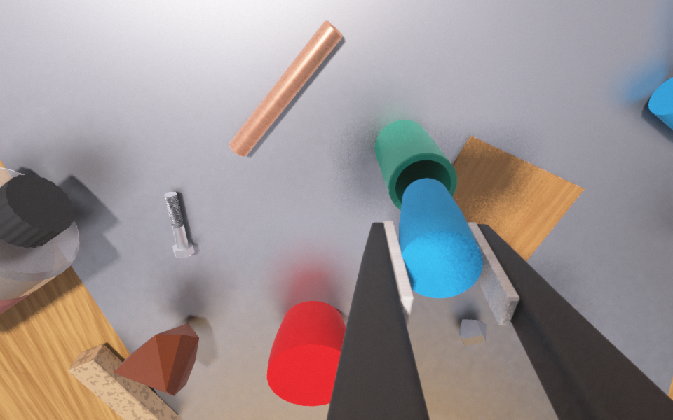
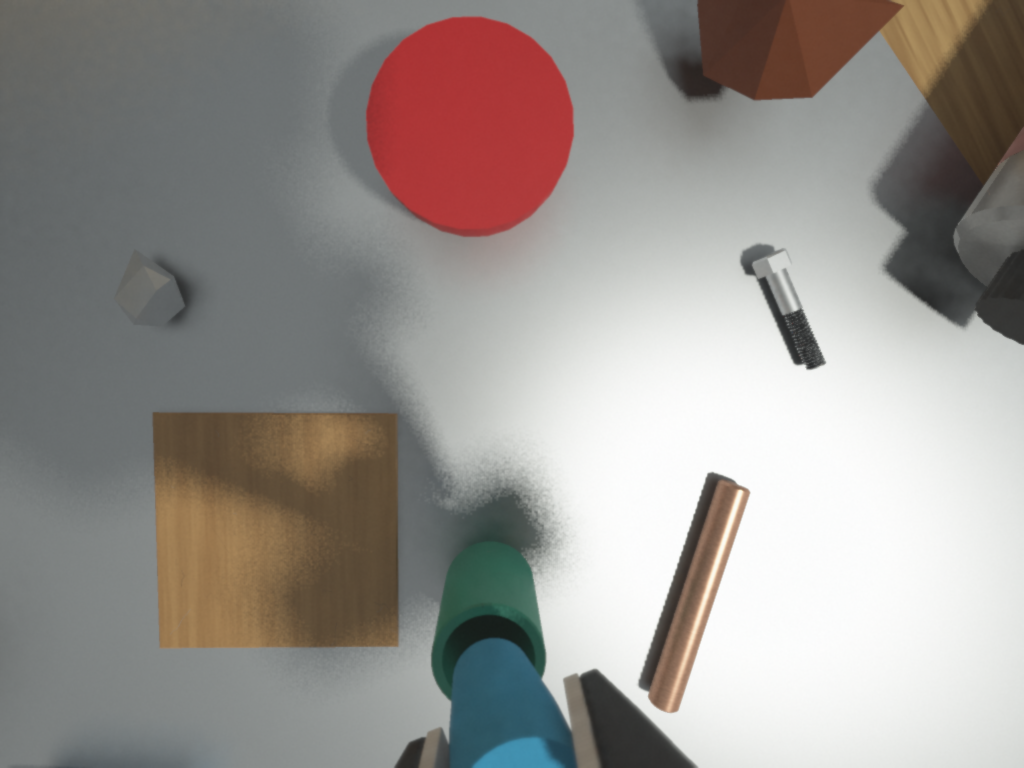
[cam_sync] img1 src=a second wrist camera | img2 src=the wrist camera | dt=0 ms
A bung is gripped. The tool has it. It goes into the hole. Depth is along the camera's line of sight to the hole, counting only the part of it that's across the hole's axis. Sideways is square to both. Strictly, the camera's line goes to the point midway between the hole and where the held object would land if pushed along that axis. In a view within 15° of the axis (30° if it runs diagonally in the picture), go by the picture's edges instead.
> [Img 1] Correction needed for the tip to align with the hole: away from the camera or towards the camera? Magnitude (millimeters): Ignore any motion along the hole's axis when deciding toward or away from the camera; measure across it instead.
0 mm
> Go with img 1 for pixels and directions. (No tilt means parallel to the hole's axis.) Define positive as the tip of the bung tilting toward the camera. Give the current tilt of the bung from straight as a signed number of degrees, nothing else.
-4
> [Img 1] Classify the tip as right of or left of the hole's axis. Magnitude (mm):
left, 1 mm
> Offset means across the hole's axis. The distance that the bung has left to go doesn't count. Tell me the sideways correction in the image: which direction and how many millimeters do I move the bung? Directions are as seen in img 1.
Right, 1 mm
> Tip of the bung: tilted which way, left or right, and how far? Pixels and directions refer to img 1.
6° to the right
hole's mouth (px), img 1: x=423, y=186
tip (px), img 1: x=425, y=199
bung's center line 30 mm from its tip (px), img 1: x=437, y=253
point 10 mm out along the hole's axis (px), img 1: x=430, y=200
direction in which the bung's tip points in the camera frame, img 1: [0.10, -0.46, 0.89]
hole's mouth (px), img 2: x=488, y=660
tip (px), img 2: x=492, y=676
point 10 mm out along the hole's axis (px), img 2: x=488, y=688
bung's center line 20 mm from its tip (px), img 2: x=509, y=741
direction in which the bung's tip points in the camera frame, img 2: [-0.16, -0.03, 0.99]
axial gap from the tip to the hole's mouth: 8 mm
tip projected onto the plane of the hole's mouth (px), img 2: x=492, y=654
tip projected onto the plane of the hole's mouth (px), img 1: x=419, y=188
